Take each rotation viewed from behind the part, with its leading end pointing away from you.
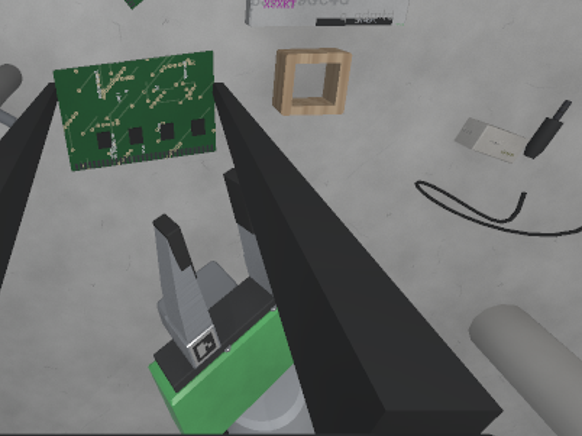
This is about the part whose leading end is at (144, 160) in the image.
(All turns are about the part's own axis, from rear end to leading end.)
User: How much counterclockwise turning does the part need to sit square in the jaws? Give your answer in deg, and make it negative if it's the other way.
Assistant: -6
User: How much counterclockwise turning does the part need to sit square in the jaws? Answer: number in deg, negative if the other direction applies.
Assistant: -6
